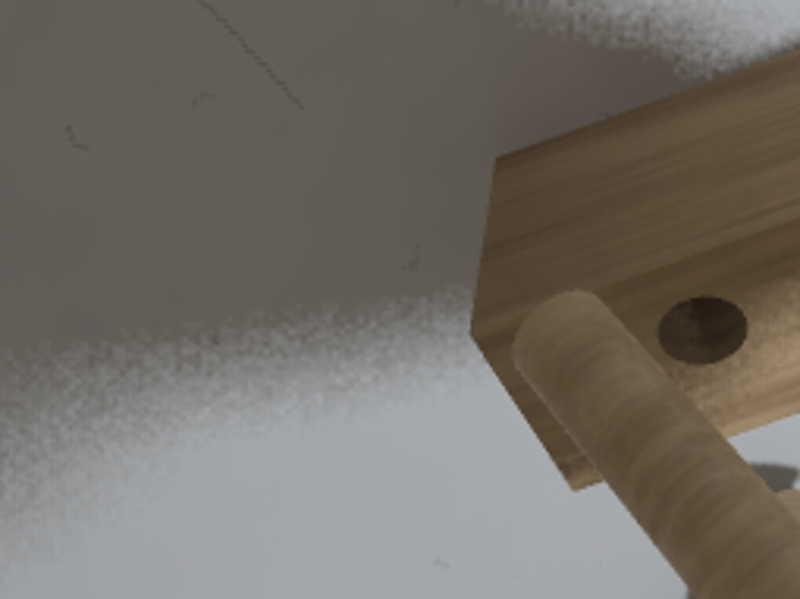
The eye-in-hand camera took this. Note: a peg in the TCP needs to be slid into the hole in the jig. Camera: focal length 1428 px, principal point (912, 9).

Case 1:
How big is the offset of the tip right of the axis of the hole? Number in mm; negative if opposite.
-13.5
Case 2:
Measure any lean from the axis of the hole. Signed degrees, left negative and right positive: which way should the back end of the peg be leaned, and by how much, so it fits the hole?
-29°
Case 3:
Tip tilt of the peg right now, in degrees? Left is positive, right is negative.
+29°
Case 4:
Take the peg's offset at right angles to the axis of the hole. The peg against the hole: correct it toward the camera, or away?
away
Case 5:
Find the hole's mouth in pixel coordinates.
(703, 331)
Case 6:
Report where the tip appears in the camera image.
(560, 335)
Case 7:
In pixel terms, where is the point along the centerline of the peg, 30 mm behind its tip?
(745, 555)
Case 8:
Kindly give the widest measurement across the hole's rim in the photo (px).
91 px
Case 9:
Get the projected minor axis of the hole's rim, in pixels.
68 px
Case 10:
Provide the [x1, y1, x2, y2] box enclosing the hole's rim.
[657, 296, 748, 364]
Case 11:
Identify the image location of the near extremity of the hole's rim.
(704, 296)
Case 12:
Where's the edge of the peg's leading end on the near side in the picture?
(558, 294)
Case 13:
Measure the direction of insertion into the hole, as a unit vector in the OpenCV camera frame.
[-0.16, -0.49, 0.85]
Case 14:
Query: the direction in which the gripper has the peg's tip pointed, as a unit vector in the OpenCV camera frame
[-0.62, -0.39, 0.67]
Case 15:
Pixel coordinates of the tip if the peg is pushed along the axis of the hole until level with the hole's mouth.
(568, 220)
